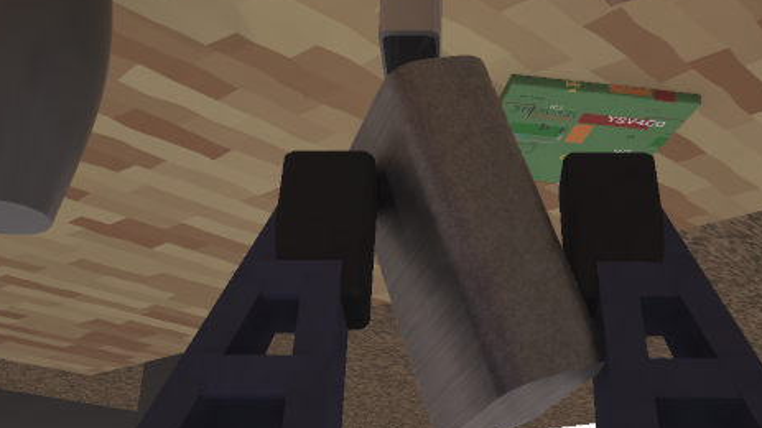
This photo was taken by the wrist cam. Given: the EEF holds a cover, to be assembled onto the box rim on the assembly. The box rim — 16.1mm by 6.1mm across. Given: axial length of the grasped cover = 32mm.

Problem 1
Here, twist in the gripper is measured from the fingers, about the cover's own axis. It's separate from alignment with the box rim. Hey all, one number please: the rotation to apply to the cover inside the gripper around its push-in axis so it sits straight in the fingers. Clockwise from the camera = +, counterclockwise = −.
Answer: -21°
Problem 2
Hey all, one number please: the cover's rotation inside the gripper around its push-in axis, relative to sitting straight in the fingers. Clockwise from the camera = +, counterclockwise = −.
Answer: 21°
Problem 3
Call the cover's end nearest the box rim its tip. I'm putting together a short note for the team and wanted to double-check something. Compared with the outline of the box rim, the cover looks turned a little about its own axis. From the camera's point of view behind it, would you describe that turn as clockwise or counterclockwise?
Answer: Clockwise
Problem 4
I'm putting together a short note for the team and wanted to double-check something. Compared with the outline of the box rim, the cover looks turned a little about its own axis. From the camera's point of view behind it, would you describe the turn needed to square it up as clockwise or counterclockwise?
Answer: Counterclockwise
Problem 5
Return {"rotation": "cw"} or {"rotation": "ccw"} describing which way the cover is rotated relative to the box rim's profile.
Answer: {"rotation": "cw"}
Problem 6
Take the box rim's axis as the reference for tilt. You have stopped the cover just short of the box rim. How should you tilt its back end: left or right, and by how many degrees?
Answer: Left, 20°
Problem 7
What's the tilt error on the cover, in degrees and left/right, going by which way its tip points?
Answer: 20° left
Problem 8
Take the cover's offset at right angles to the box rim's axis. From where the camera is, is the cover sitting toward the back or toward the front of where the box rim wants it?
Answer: back
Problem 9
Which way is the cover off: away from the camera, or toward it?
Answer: away
